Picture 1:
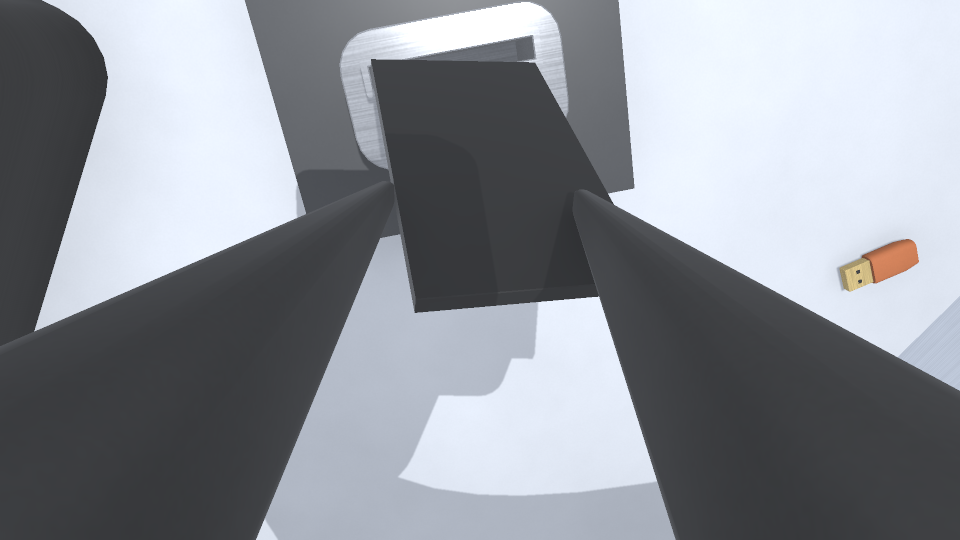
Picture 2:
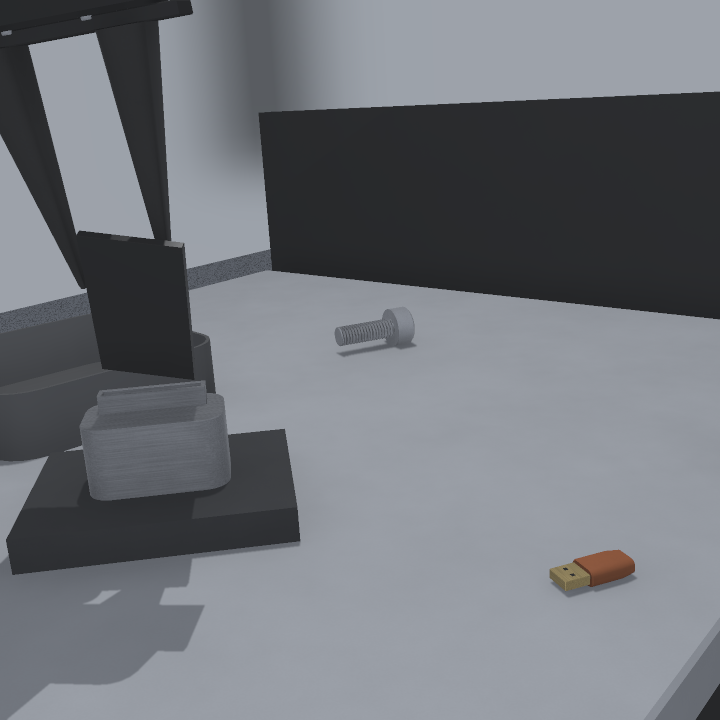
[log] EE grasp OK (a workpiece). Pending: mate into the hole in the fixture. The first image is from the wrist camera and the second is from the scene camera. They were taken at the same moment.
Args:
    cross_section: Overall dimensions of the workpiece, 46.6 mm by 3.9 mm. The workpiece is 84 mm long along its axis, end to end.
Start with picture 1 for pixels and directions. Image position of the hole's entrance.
(452, 62)
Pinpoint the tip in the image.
(455, 67)
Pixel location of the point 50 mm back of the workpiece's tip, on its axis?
(496, 179)
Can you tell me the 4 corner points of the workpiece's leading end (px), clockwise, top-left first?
(370, 58), (534, 62), (532, 74), (370, 72)
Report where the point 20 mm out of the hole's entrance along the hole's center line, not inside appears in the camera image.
(456, 61)
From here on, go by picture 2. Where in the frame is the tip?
(149, 372)
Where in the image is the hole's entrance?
(151, 388)
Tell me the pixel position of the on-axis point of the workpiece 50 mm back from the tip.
(138, 297)
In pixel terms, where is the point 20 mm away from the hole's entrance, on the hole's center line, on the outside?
(146, 350)
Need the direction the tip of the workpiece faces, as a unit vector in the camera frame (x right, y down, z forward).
[-0.07, 0.70, 0.72]
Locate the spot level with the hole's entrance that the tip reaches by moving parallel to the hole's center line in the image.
(151, 389)
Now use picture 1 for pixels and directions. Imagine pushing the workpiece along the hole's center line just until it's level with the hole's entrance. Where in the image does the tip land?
(453, 67)
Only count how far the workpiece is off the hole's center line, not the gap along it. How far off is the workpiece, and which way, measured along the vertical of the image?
1 mm toward the bottom
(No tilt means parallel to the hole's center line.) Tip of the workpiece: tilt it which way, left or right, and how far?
8° to the right
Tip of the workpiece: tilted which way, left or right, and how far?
8° to the left
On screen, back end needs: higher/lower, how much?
Higher, 29°
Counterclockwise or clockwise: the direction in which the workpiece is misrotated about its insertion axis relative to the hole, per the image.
clockwise
